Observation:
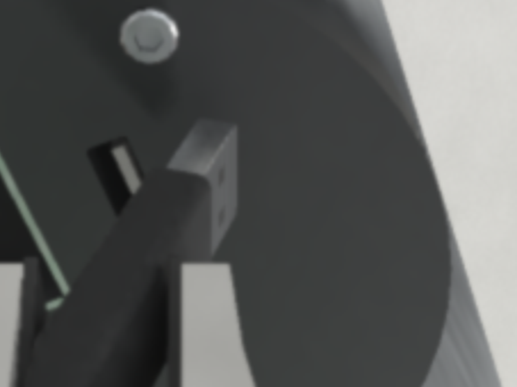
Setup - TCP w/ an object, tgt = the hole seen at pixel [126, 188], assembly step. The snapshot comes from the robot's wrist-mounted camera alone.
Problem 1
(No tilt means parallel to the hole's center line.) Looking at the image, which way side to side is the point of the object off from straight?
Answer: Right
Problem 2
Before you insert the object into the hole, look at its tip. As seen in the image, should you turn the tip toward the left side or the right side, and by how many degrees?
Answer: The left side, 20 degrees
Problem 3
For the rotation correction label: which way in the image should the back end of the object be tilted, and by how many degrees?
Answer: Right, 20°
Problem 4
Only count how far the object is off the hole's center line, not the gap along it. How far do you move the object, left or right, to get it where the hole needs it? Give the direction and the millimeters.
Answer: 11 mm left
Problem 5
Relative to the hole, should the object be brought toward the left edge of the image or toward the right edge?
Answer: It should be brought toward the left edge.
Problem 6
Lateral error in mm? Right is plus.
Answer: 11 mm
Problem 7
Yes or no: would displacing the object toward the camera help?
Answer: No
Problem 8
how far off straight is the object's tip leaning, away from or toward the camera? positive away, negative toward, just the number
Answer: -7°
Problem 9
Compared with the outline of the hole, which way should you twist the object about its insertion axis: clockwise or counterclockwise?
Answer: Twist it counterclockwise.
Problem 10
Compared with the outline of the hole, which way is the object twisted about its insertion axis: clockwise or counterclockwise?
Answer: It's twisted clockwise.
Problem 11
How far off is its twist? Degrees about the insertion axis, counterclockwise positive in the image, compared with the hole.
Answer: -21
